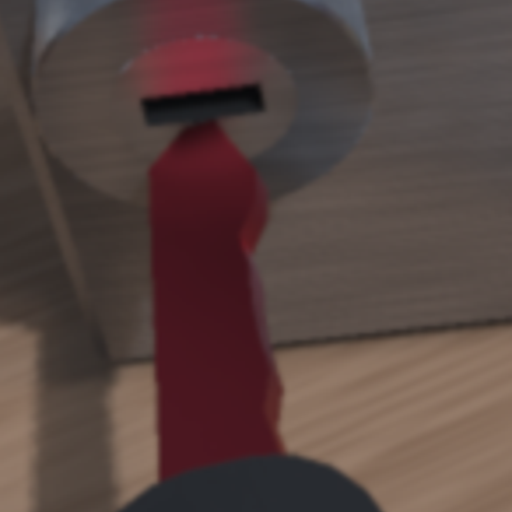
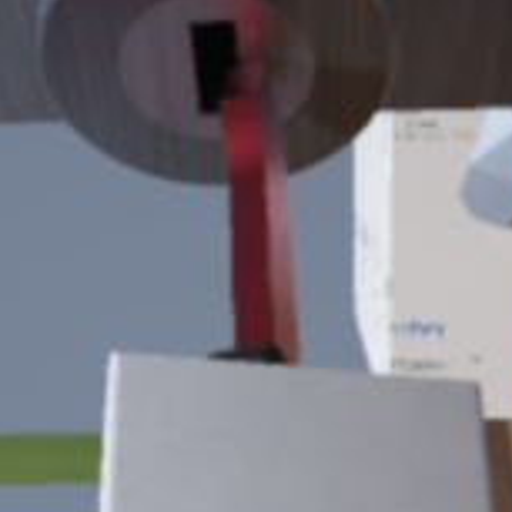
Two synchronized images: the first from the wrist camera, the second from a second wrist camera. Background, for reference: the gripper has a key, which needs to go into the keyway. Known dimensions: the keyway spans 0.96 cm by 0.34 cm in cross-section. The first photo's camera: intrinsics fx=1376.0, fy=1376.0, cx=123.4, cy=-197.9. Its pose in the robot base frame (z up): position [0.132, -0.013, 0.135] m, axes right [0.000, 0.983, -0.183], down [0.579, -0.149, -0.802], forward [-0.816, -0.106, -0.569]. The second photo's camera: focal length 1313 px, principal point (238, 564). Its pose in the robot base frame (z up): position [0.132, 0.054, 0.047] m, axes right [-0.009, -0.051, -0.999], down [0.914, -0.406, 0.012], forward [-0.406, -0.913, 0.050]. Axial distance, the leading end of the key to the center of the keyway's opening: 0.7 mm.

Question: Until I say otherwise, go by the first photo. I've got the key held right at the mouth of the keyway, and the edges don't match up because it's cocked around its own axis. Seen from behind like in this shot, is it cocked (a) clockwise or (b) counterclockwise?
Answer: b
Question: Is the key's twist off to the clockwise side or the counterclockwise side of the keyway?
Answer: counterclockwise
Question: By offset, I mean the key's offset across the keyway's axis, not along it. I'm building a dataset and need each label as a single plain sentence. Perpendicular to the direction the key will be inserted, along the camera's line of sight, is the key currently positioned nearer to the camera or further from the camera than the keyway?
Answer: It is positioned further from the camera.
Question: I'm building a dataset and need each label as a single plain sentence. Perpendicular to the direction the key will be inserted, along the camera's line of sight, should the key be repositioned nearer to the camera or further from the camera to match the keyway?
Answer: It should be repositioned nearer to the camera.
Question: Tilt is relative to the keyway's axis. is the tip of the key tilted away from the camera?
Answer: no
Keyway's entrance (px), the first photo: (202, 104)
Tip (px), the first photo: (205, 133)
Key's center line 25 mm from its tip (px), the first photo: (228, 443)
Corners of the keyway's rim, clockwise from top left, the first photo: (139, 97), (260, 82), (266, 111), (146, 126)
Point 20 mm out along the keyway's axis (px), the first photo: (216, 331)
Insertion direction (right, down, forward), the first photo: [0.00, -0.58, 0.82]
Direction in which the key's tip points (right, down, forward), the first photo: [-0.01, -0.62, 0.79]
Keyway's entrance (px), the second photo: (216, 69)
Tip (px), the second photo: (250, 78)
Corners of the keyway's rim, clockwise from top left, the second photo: (188, 21), (235, 19), (242, 114), (199, 115)
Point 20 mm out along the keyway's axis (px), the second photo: (212, 288)
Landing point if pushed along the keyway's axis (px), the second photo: (250, 71)
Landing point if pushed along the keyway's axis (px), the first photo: (204, 126)
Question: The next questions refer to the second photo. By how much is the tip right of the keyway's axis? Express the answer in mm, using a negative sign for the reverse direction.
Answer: 3
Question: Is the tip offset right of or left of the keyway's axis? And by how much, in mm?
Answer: Right, 3 mm
